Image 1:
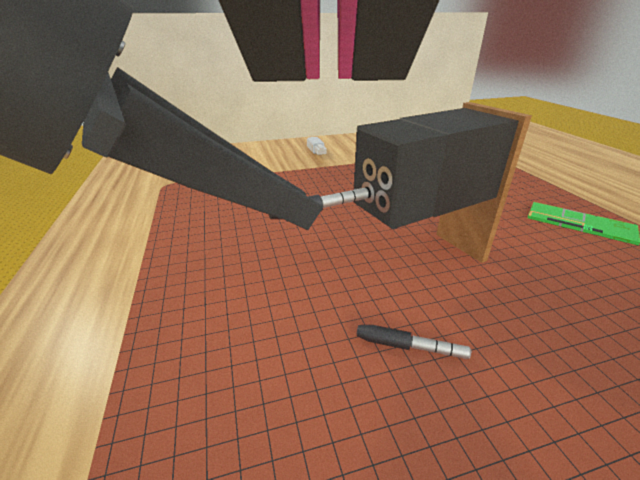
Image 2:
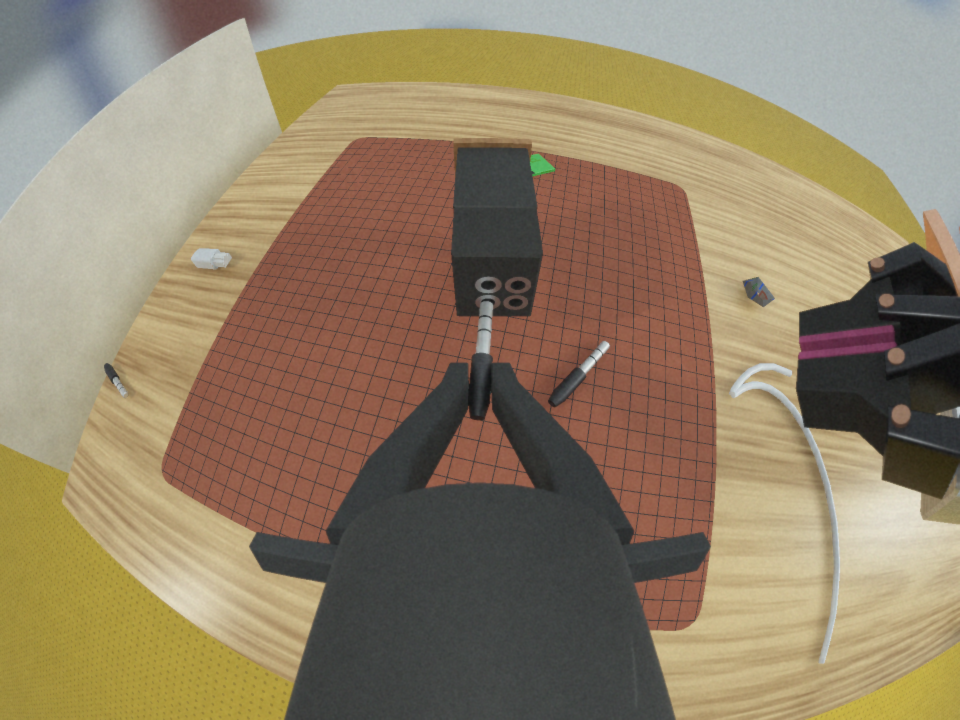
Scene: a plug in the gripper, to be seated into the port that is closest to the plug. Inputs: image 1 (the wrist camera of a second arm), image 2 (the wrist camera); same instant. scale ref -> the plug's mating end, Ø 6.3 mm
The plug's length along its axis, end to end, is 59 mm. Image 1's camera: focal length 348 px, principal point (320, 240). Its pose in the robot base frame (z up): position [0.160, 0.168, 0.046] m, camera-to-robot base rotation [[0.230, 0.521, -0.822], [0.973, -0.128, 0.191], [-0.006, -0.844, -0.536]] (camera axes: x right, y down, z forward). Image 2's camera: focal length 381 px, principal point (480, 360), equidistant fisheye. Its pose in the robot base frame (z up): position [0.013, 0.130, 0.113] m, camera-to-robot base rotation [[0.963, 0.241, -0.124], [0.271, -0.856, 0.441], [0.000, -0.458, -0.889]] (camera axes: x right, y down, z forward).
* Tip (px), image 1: (366, 192)
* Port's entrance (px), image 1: (367, 192)
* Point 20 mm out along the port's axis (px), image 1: (338, 199)
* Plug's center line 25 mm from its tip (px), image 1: (327, 201)
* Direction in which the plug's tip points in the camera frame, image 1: [0.91, -0.23, 0.35]
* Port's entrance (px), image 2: (487, 302)
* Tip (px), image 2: (486, 303)
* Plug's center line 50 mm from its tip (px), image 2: (479, 399)
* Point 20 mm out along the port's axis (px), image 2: (488, 337)
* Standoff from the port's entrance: 0.3 mm
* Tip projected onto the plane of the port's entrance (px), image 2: (486, 303)
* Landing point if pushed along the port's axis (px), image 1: (367, 192)
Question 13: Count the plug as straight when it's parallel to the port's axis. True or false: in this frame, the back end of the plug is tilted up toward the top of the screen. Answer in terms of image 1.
True
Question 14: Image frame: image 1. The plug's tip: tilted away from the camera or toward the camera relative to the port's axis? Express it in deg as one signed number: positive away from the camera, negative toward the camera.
-3.7
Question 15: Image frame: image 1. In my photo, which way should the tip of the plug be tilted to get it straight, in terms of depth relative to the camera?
Away from the camera
